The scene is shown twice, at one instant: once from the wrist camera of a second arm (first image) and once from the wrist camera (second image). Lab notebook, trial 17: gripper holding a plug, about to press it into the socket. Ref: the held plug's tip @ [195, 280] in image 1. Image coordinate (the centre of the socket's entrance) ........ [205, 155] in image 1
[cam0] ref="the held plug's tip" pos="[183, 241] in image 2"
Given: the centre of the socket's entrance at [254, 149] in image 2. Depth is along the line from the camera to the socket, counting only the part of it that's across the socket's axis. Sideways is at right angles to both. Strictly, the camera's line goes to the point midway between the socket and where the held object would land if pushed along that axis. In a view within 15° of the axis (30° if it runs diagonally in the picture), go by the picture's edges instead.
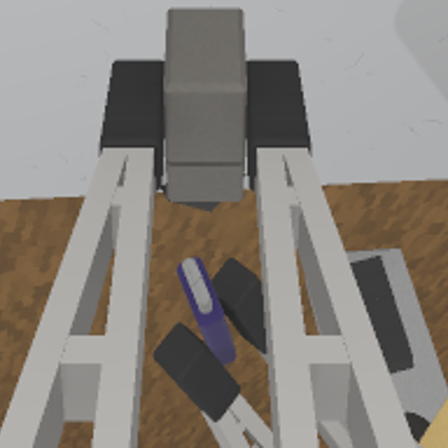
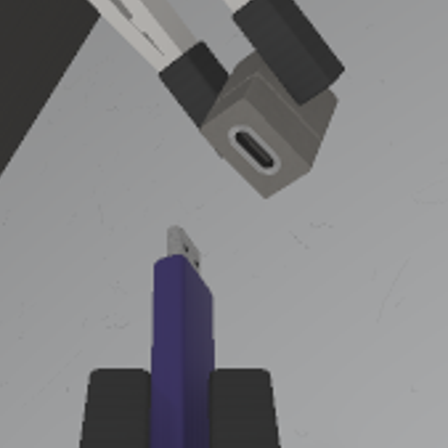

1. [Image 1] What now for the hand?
Tilt the plug's rear end 5 degrees left and 20 degrees closer to the camera, pivoting on its tip. Twist it 23 degrees counterclockwise, as seen from its rear end. Move the plug 1.7 mm right and 3.2 mm farther from the camera. Then push it straight in.

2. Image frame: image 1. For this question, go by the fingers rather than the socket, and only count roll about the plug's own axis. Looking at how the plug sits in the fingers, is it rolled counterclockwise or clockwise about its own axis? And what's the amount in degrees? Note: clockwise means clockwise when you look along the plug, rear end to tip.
25 degrees counterclockwise
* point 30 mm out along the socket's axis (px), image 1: [205, 270]
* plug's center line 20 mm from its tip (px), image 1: [205, 307]
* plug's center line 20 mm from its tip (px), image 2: [183, 352]
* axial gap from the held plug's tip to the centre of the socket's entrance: 28.2 mm
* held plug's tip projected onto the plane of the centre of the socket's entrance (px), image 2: [235, 141]
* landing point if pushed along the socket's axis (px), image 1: [194, 171]
